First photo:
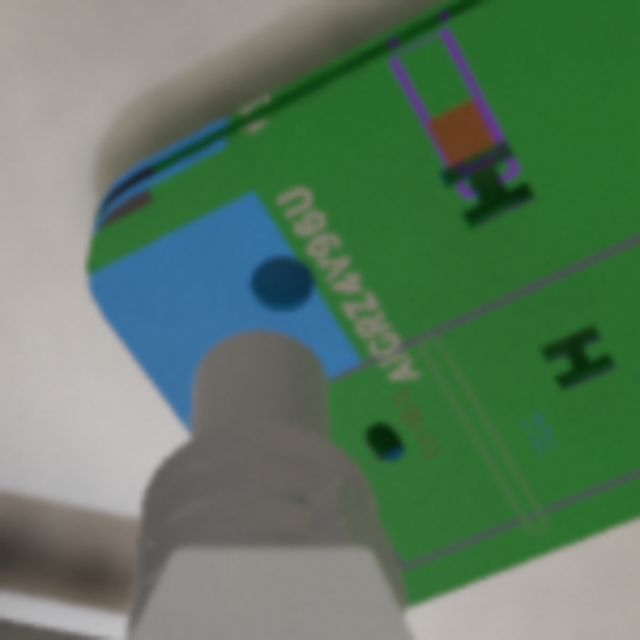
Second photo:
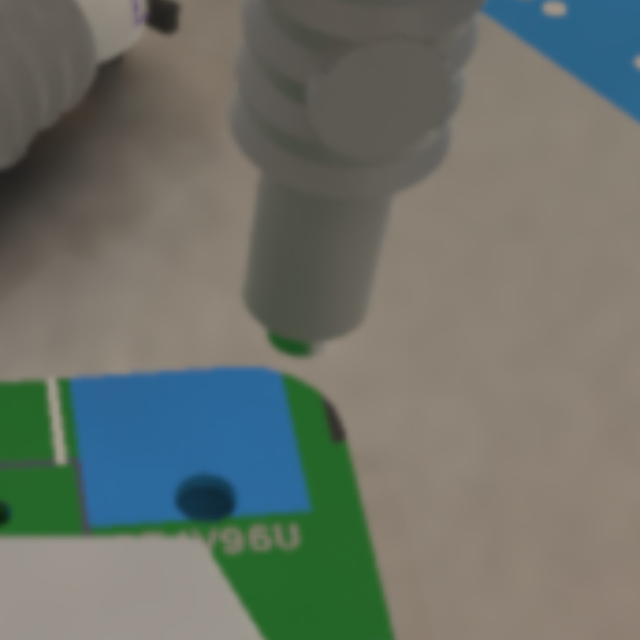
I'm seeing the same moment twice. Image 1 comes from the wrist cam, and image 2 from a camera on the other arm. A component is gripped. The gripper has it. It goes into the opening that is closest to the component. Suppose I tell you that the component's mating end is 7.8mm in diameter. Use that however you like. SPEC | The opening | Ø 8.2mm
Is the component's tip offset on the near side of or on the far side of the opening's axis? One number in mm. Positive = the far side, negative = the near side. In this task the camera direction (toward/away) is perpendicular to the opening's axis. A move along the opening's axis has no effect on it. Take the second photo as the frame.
-0.6

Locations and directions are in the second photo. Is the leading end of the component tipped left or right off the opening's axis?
Left

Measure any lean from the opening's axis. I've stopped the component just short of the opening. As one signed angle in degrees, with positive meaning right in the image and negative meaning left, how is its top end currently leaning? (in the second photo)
2.0°

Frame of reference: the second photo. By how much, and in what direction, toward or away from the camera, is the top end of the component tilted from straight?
1.6° toward the camera
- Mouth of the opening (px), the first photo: (282, 284)
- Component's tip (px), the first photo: (261, 359)
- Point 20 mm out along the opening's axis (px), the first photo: (280, 374)
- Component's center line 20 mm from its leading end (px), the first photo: (259, 465)
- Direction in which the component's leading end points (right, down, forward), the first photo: [0.00, -0.62, 0.79]
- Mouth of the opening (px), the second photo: (205, 498)
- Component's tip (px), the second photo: (298, 333)
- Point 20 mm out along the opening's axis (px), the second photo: (216, 384)
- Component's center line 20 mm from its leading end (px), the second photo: (325, 193)
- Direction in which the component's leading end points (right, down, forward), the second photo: [-0.03, 0.53, 0.85]
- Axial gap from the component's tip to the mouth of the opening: 29.8 mm
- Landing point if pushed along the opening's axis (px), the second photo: (274, 509)
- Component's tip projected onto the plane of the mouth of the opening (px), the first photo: (267, 223)
